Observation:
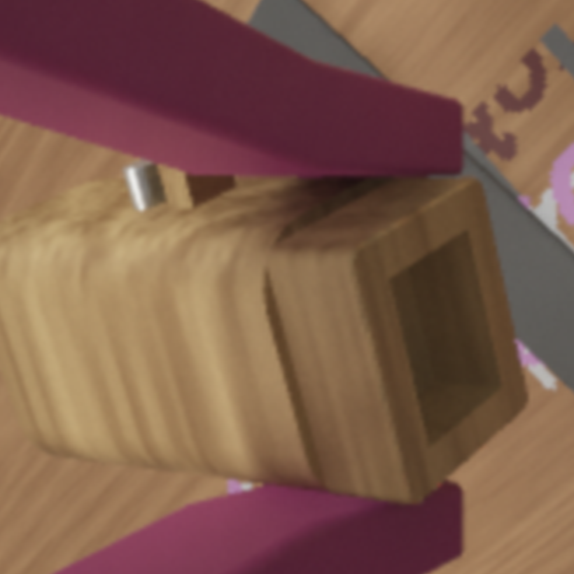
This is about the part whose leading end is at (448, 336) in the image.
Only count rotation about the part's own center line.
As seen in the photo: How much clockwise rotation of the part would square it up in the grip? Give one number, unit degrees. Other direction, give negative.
20
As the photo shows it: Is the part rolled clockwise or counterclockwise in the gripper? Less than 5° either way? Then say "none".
counterclockwise
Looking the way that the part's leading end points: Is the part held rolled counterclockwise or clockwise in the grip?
clockwise
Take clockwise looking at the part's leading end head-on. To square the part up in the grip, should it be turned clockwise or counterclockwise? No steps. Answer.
clockwise
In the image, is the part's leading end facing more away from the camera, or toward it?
toward
